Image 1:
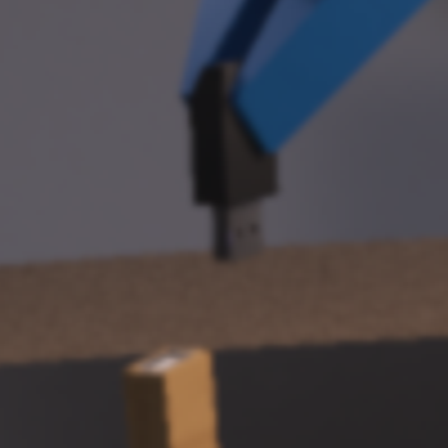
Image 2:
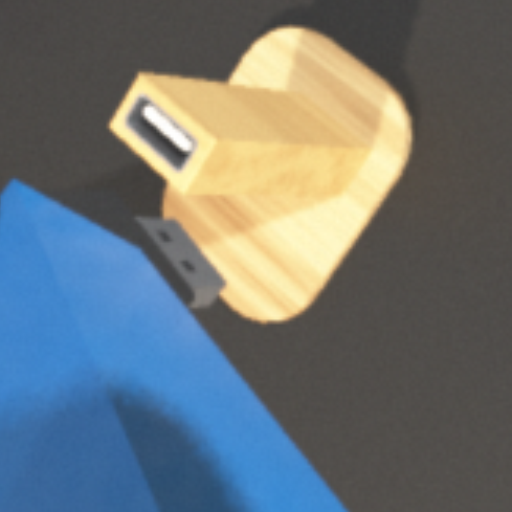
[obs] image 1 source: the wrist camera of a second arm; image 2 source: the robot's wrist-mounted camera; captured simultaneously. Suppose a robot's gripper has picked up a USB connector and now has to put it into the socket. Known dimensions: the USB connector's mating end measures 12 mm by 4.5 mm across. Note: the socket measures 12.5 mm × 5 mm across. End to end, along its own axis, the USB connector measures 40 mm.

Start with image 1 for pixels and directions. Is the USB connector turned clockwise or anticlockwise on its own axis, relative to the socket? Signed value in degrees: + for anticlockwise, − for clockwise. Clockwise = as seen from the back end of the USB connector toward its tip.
-8
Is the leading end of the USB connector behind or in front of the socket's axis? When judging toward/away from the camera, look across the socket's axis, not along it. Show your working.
Image 1: tip at (239, 256), socket at (166, 360)
Image 2: tip at (192, 261), socket at (160, 132)
Let g be the gap along the axis, d the offset away from image 1's camera, and s the offset to the right in image 1
s ≈ 15.9 mm
In image 1 it looks 20.2 mm out along the axis: 0.97 g + 0.26 d - 0.01 s = 20.2
In image 2 it looks -5.4 mm out along the axis: 0.59 g - 0.81 d + 0.03 s = -5.4
Solving: g = 15.9 mm, d = 18.9 mm
Answer: behind
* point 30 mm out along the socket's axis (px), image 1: (155, 208)
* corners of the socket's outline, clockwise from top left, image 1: (138, 367), (171, 351), (193, 352), (160, 369)
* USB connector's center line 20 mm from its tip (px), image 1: (235, 161)
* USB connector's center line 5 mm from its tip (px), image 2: (169, 262)
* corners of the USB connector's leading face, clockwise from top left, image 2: (175, 216), (229, 283), (209, 306), (156, 240)
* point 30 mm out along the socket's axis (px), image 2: (26, 123)
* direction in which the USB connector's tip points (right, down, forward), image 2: [0.67, 0.00, 0.74]
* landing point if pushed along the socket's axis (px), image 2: (257, 257)
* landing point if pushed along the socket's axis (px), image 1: (243, 331)
